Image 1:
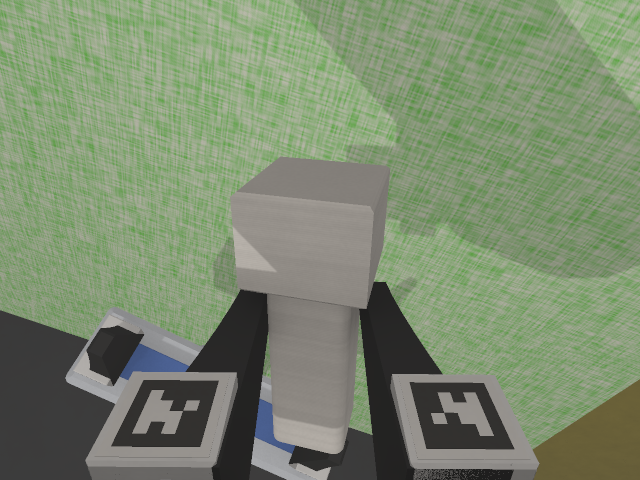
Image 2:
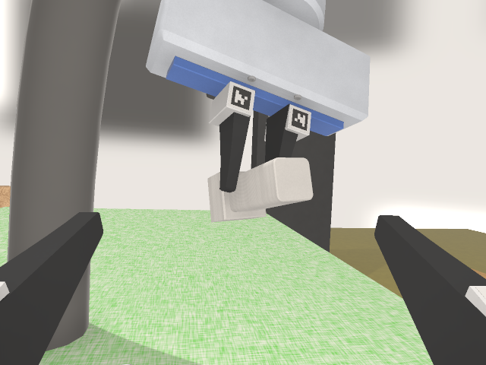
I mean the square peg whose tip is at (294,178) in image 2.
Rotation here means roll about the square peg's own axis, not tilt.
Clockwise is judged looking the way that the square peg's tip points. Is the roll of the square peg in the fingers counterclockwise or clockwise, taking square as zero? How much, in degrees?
15° clockwise
